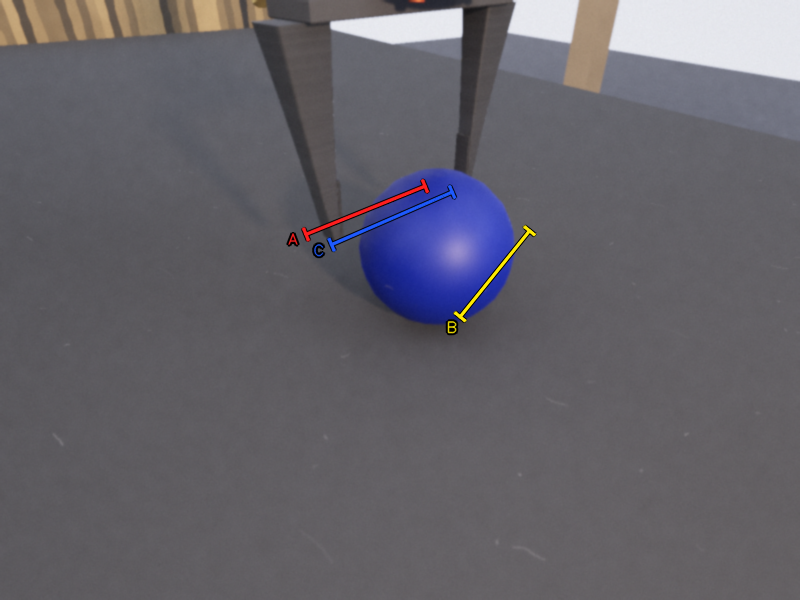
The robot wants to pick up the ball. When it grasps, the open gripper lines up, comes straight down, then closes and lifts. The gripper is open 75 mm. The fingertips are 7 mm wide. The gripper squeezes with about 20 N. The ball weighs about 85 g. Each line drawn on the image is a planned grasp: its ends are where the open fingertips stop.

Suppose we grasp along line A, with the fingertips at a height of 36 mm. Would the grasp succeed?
No
